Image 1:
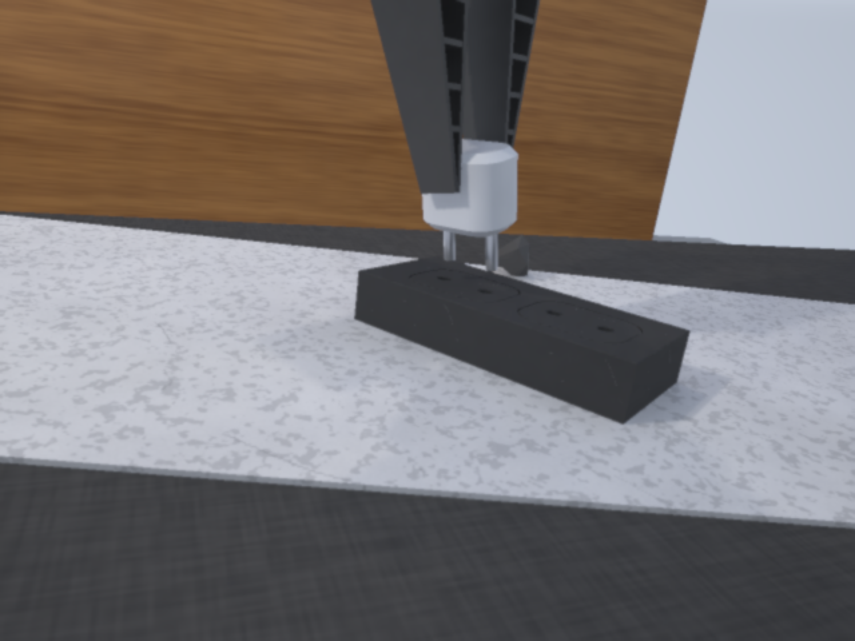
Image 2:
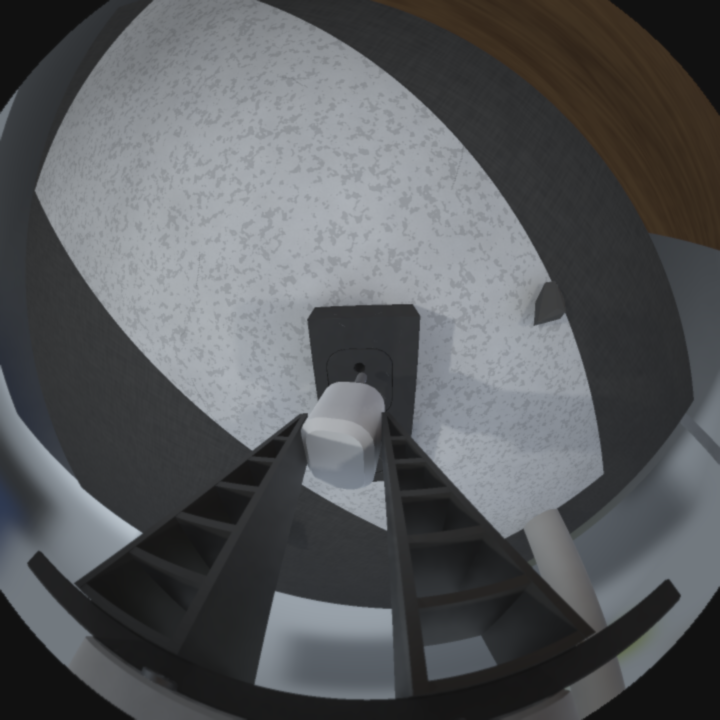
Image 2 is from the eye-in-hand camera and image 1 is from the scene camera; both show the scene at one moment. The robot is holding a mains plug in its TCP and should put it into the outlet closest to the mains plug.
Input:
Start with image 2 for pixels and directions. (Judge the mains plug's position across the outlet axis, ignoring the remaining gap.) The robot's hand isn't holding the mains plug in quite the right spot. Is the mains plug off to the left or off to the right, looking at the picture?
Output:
It's off to the right.

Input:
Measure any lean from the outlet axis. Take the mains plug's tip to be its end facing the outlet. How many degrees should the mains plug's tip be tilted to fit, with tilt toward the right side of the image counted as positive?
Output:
-11°

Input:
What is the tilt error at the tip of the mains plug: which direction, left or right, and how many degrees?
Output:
Right, 11°

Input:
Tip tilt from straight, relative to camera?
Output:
2° away from the camera.

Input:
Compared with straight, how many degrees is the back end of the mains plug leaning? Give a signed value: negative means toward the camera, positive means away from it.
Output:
-2°

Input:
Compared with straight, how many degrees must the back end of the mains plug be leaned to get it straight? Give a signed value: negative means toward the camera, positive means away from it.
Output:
+2°
